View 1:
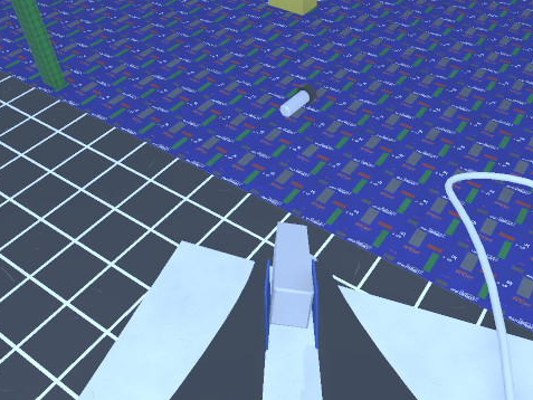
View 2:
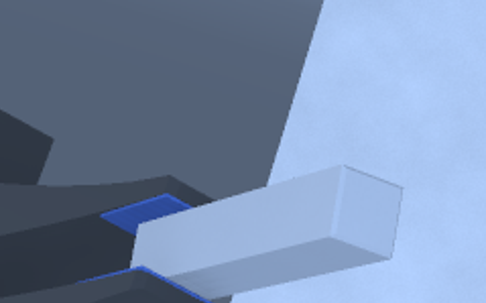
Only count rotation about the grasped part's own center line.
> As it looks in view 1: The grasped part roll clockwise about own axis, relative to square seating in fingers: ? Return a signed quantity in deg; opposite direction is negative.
8.8
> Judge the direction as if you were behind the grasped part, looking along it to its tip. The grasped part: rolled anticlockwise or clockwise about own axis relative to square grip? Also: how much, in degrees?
8.8 degrees clockwise
